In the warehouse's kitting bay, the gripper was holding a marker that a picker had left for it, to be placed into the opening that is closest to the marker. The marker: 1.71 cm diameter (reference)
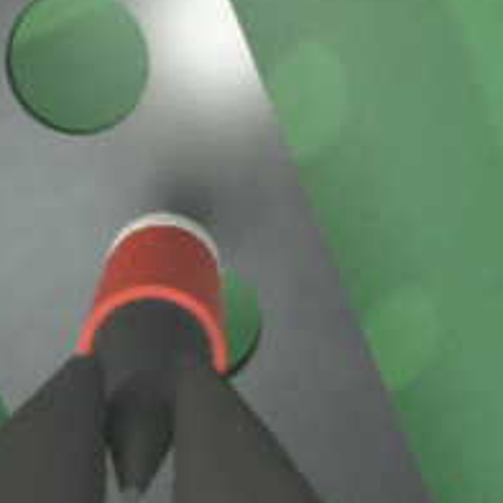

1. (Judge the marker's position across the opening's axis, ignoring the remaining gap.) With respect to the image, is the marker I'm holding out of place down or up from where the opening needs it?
up
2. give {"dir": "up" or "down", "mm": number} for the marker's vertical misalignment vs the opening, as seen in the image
{"dir": "up", "mm": 15}
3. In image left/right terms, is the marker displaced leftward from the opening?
Yes
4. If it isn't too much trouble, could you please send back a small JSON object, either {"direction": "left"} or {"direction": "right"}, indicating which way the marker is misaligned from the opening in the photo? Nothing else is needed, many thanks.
{"direction": "left"}
